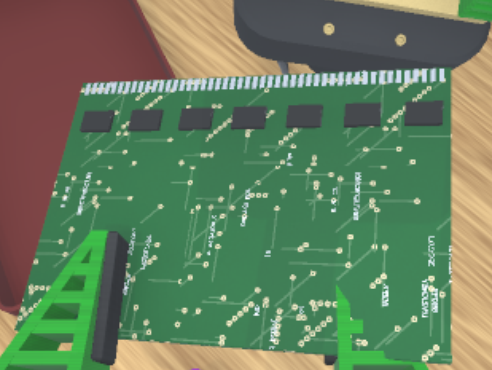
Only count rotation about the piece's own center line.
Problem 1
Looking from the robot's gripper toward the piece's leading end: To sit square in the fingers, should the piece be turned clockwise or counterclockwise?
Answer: Clockwise
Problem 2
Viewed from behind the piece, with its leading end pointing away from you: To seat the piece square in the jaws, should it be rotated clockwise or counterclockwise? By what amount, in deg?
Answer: 11° clockwise
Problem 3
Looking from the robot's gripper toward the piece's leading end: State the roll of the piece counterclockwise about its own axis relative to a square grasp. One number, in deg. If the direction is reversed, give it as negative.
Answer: +11
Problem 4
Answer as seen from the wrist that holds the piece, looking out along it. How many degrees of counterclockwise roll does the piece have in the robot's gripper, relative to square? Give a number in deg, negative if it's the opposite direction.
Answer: +11
